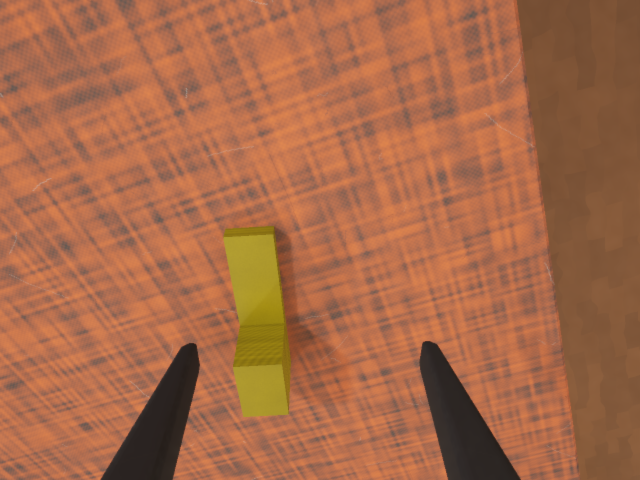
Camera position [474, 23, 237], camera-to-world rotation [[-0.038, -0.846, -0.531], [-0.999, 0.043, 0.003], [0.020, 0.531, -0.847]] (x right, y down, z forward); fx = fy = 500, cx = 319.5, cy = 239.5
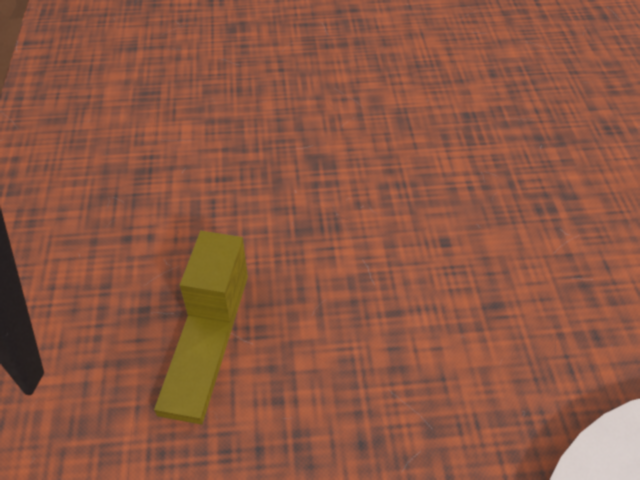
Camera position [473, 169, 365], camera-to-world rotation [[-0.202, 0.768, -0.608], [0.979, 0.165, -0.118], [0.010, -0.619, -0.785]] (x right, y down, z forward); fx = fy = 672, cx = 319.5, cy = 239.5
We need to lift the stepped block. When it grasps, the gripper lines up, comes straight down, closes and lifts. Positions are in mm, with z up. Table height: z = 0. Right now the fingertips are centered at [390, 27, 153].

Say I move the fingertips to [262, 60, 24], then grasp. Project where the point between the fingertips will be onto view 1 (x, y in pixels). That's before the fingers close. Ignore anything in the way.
[263, 355]

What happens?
It's held firmly, and lifts cleanly.

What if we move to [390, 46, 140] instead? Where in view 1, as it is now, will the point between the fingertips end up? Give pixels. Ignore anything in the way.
[234, 322]

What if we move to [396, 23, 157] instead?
[324, 349]

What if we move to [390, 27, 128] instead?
[309, 290]

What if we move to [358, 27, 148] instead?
[315, 424]

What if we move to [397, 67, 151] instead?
[133, 333]

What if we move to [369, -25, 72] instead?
[443, 239]
